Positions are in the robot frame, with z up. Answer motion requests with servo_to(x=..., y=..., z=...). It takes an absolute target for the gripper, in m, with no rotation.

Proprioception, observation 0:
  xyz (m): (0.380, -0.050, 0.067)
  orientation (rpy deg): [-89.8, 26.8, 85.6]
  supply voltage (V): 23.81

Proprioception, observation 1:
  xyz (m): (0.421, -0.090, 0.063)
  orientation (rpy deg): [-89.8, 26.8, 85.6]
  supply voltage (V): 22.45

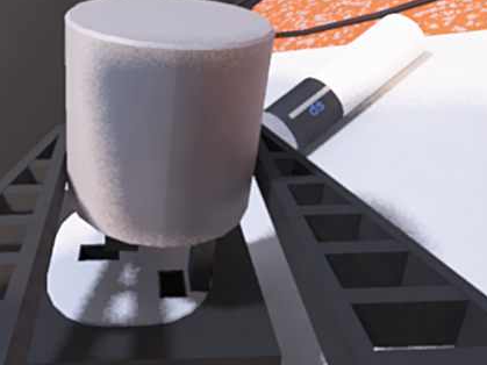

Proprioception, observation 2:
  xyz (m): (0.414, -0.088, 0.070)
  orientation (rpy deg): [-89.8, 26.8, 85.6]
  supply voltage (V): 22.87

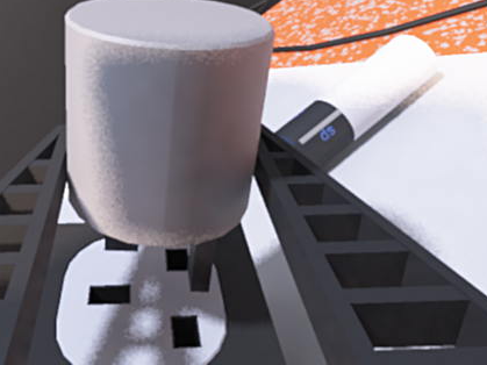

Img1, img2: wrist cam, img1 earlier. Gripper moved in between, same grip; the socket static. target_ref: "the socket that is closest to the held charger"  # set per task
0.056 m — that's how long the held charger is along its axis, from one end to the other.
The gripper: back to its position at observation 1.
servo_to(x=0.421, y=-0.090, z=0.063)
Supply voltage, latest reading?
22.87 V
